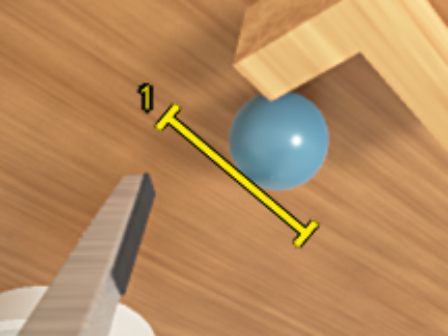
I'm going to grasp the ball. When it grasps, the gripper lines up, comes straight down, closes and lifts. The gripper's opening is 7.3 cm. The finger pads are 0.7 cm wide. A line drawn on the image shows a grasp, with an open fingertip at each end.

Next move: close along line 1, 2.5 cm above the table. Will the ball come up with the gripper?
No
